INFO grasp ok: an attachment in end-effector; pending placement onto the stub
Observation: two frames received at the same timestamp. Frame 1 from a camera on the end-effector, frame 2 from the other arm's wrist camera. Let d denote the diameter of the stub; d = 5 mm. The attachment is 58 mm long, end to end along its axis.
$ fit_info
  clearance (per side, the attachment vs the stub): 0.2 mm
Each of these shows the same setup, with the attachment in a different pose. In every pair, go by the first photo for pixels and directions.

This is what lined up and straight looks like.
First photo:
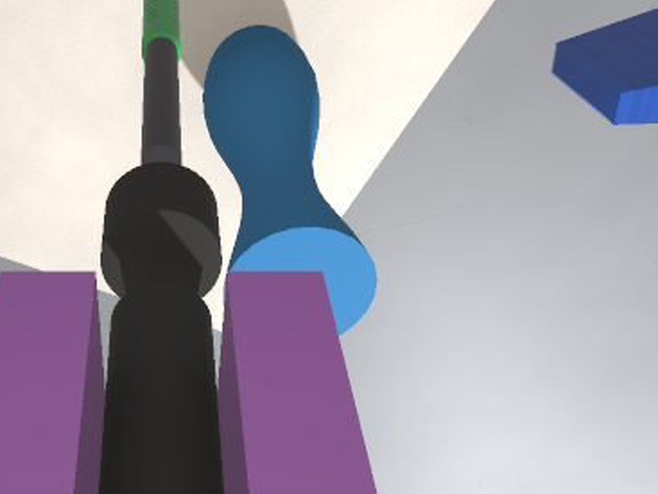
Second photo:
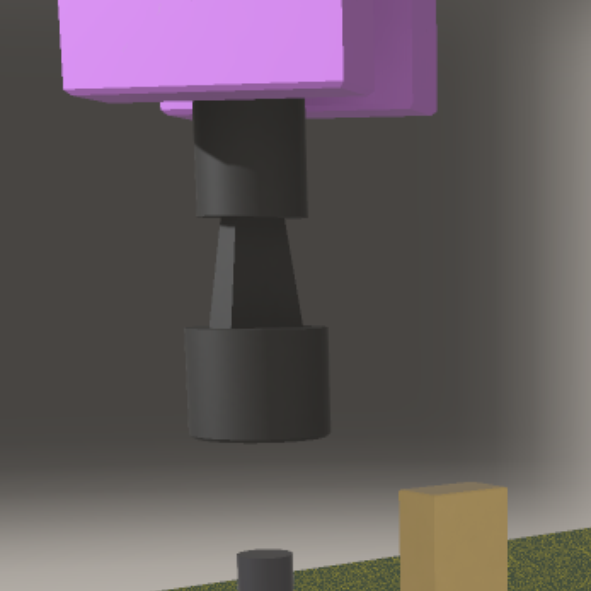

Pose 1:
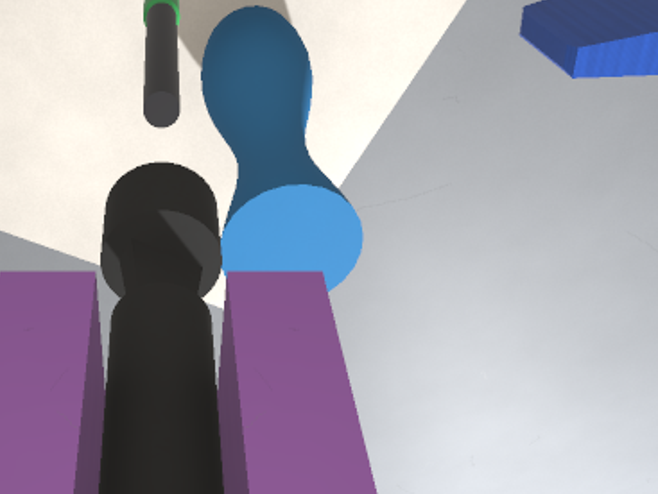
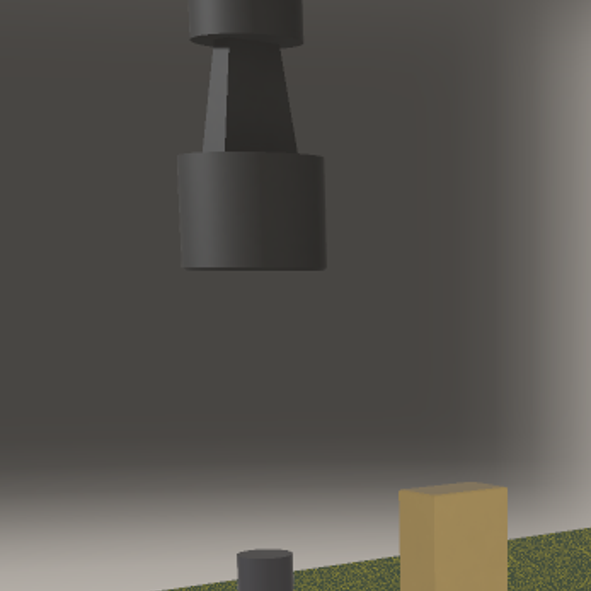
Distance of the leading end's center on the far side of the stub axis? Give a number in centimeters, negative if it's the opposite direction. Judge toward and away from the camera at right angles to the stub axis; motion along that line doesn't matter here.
0.00
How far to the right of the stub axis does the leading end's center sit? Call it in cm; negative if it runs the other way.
0.00
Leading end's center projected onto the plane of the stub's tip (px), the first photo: (161, 110)
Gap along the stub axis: 2.52 cm

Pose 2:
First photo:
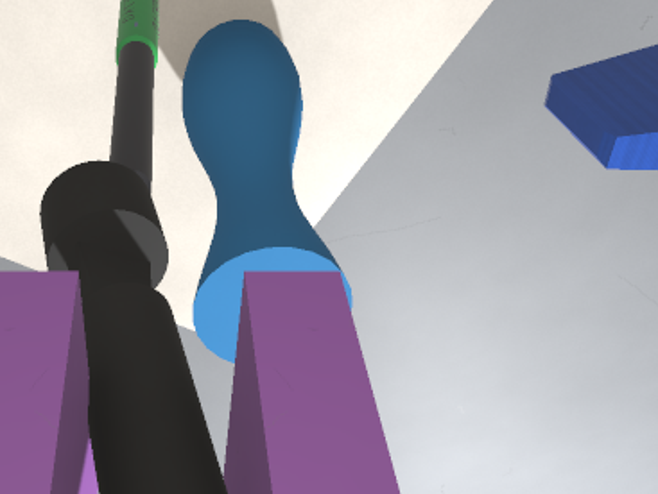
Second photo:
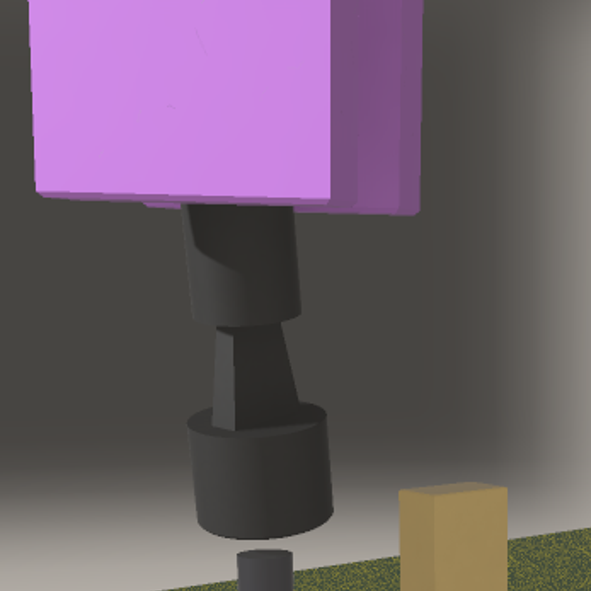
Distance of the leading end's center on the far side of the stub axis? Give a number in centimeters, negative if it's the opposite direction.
+0.15
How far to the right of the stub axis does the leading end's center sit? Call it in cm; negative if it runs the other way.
-0.34
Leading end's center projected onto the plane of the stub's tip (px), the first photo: (98, 197)
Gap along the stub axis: 0.28 cm
